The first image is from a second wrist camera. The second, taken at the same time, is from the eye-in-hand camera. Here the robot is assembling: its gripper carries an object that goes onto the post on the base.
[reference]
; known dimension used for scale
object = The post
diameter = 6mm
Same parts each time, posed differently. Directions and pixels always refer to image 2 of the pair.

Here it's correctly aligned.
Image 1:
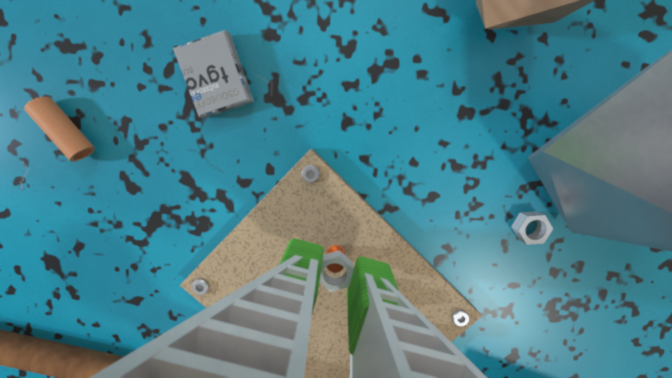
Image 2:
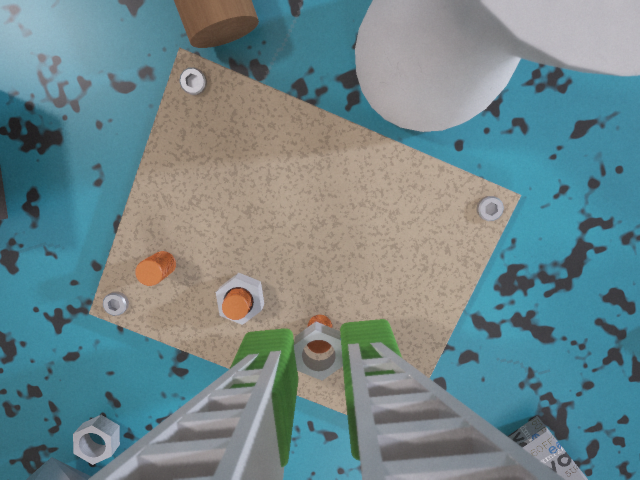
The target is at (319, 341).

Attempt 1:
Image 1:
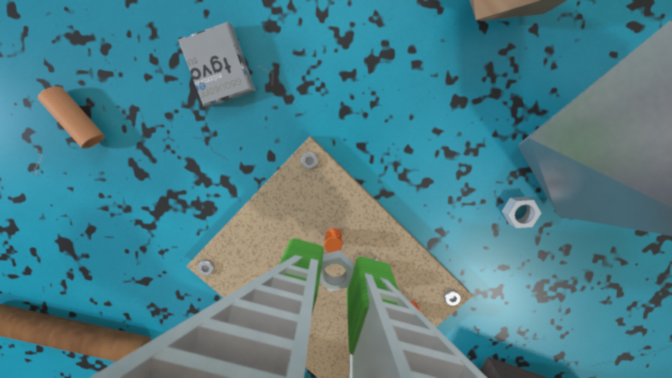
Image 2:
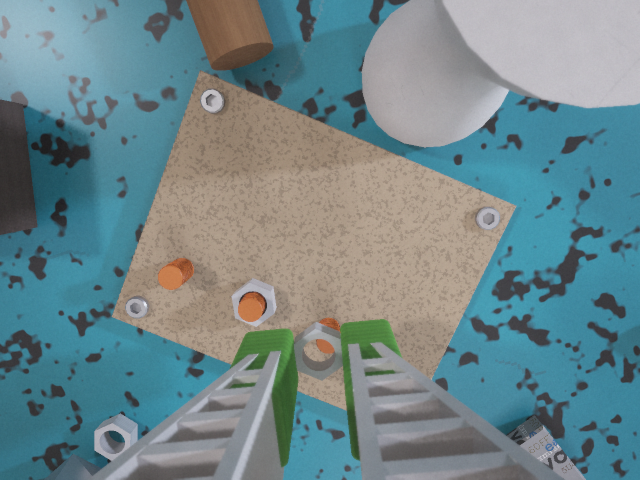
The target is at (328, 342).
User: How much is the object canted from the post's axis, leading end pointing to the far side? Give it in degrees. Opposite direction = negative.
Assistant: +2

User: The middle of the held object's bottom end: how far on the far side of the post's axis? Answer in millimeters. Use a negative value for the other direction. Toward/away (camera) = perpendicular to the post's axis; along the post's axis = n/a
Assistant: -2.5

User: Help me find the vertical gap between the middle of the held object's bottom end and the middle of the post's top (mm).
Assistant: 8.6 mm

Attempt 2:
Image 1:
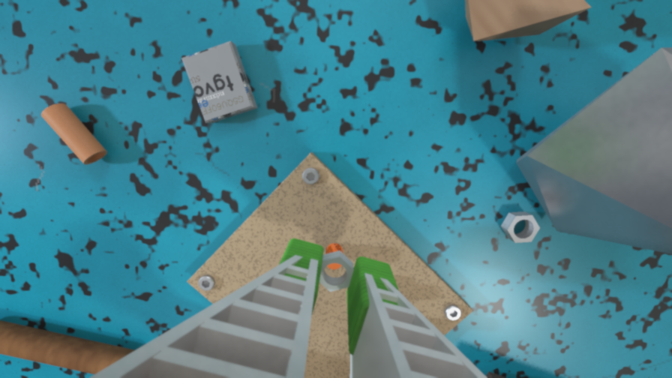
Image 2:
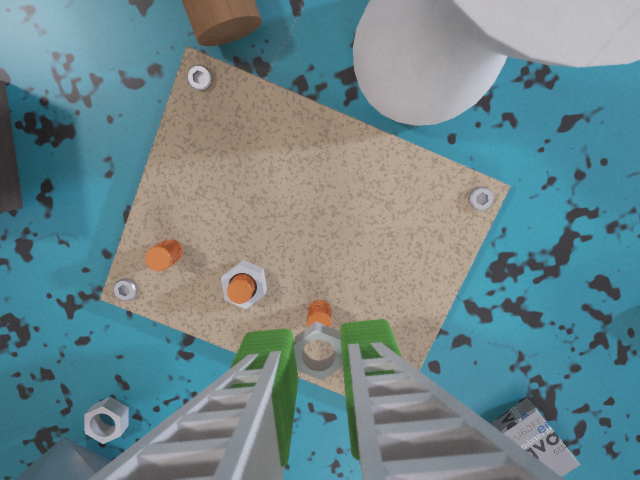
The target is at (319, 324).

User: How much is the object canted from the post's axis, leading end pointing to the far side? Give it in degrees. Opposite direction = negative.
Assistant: 0

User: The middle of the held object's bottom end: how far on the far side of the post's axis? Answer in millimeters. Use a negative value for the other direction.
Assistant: +1.7

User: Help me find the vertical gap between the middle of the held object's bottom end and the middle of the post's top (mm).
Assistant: 8.0 mm

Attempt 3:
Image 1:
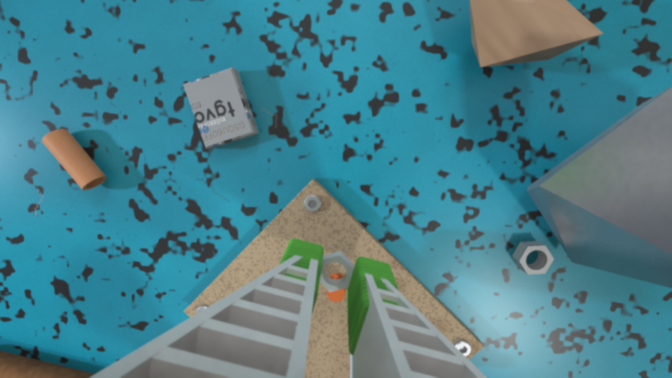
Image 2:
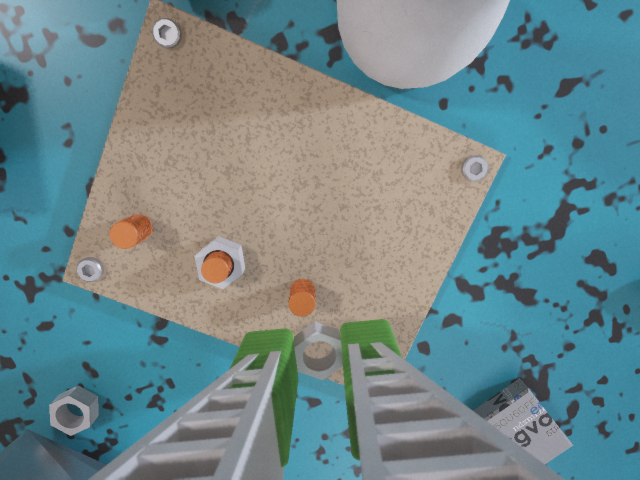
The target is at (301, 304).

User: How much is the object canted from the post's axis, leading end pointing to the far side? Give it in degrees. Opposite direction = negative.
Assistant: -3

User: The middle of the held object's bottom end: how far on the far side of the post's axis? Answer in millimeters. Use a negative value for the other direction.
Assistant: +8.3

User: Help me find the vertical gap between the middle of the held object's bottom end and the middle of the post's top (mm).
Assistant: 2.0 mm
